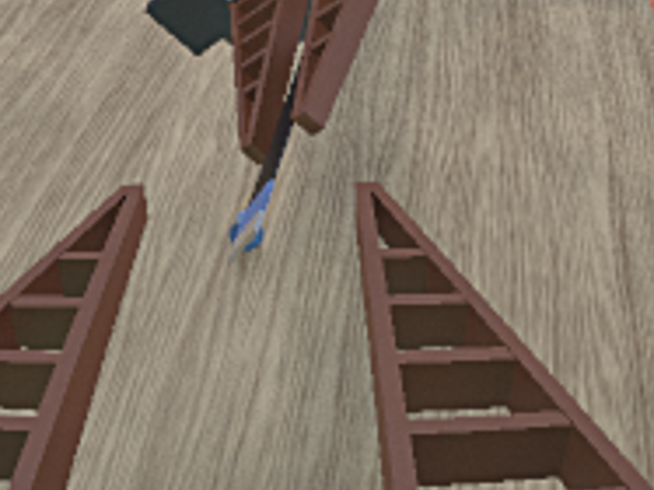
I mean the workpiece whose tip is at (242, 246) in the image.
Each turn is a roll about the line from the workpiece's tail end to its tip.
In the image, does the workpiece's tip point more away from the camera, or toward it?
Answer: Toward
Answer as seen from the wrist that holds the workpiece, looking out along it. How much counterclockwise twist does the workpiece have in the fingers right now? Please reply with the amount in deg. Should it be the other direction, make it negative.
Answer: -20
